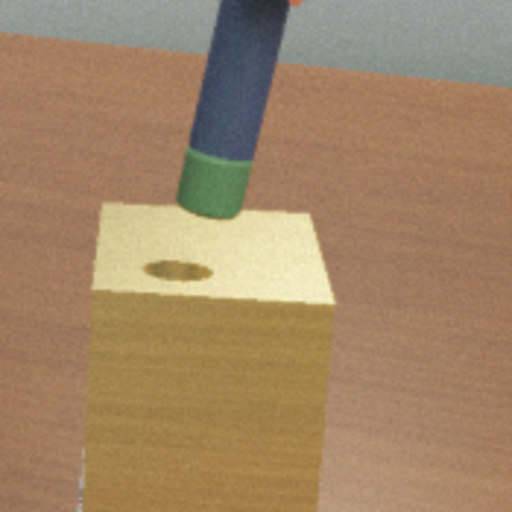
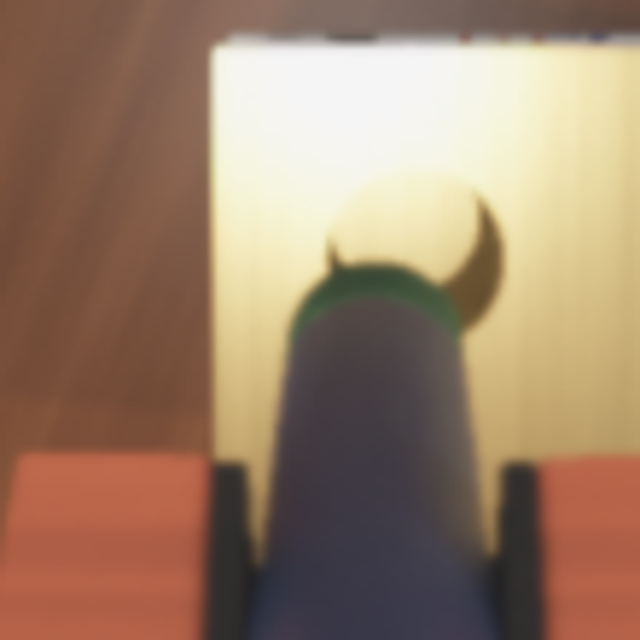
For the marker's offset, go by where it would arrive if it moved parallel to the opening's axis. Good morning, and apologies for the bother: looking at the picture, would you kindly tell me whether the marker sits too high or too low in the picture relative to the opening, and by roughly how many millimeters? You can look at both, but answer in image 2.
Too low, by 4.3 mm
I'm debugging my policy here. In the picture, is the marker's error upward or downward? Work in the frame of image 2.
Downward
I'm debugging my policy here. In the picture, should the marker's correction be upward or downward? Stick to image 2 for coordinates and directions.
Upward
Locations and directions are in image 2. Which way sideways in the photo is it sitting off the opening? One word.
left
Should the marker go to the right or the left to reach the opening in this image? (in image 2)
The right
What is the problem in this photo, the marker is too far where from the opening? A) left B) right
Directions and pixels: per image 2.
A
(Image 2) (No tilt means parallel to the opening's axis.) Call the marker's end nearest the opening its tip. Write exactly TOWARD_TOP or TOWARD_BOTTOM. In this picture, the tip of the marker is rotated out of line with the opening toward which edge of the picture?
TOWARD_TOP
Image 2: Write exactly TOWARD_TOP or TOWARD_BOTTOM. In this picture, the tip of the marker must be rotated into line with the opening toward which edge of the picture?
TOWARD_BOTTOM
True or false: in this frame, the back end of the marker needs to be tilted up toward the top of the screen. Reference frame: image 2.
True
